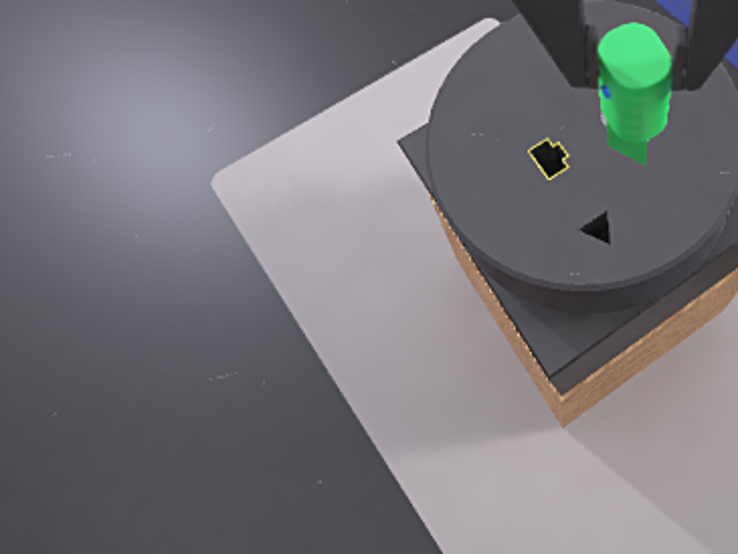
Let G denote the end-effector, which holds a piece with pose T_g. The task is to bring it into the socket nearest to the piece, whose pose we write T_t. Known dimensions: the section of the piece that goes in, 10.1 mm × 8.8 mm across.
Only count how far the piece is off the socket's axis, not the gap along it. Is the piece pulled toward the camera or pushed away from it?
pulled
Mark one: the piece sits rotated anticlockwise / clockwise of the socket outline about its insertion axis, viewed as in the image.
clockwise
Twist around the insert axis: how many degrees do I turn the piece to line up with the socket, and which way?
6°, counterclockwise
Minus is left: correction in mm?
-10 mm
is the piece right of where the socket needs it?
yes
